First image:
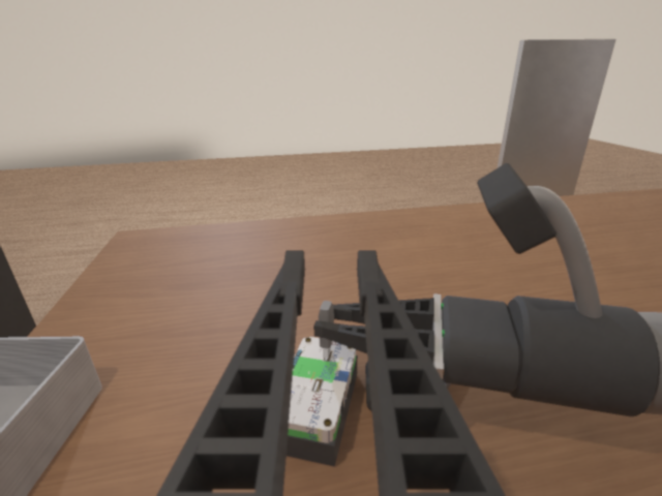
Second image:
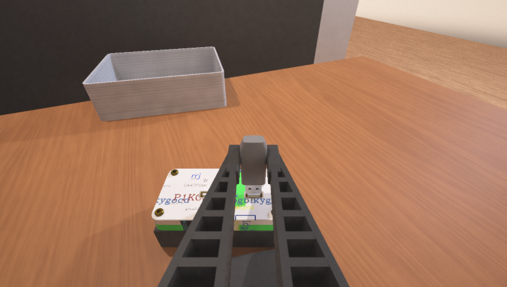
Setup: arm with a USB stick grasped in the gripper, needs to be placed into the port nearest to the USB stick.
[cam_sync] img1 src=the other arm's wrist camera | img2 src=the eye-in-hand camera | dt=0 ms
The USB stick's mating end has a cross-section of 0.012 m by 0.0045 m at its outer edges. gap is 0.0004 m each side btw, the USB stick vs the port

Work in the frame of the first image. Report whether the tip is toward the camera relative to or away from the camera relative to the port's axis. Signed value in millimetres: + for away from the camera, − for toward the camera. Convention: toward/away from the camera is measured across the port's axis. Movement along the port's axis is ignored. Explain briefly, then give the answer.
The first image: tip at [327, 353], port at [328, 355]
The second image: tip at [253, 191], port at [253, 194]
Let g be the gap along the axis, d the offset away from the first image's camera, and s the offset to the right in the first image
s ≈ -0.7 mm
In the first image it looks 1.8 mm out along the axis: 0.74 g + 0.67 d = 1.8
In the second image it looks -0.3 mm across the axis (right is positive): 0.96 d + 0.26 s = -0.3
Solving: g = 2.5 mm, d = -0.1 mm
Answer: -0.1

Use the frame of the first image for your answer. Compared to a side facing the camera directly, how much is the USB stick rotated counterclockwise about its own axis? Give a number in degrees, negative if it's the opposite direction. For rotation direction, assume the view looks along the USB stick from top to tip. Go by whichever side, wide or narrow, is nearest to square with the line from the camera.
-15
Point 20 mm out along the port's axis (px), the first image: [327, 336]
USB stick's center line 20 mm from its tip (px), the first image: [326, 334]
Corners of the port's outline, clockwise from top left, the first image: [326, 350], [332, 350], [329, 361], [323, 360]
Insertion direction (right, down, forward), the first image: [0.02, 0.90, 0.44]
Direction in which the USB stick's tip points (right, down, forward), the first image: [0.02, 0.90, 0.44]
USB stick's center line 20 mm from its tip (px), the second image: [253, 172]
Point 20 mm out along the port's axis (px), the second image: [253, 175]
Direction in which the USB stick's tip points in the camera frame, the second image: [0.00, 0.79, 0.62]
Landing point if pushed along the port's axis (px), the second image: [253, 193]
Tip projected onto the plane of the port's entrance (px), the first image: [327, 355]
